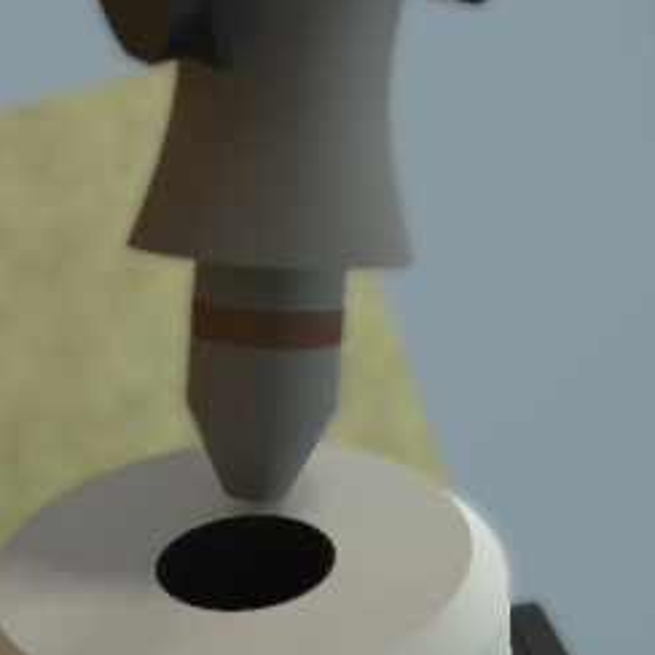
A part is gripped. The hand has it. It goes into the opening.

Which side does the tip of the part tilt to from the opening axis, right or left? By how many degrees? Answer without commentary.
Left, 8 degrees
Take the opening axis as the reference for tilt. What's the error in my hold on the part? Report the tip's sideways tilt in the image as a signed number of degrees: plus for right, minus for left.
-8°
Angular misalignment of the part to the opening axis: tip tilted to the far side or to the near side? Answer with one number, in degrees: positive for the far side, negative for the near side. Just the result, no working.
-13
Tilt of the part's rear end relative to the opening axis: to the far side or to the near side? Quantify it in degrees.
Far side, 13 degrees
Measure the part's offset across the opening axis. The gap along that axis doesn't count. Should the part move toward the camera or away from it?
toward
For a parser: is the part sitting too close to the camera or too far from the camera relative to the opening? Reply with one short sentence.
It is too far from the camera.
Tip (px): (255, 493)
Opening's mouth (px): (245, 560)
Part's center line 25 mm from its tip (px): (283, 83)
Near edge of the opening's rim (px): (249, 610)
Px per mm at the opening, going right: 17.7
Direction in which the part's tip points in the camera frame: [-0.07, 1.00, -0.01]
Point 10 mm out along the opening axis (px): (233, 396)
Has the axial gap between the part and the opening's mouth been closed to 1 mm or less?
Yes
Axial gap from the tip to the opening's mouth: 1.0 mm
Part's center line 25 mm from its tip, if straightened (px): (226, 91)
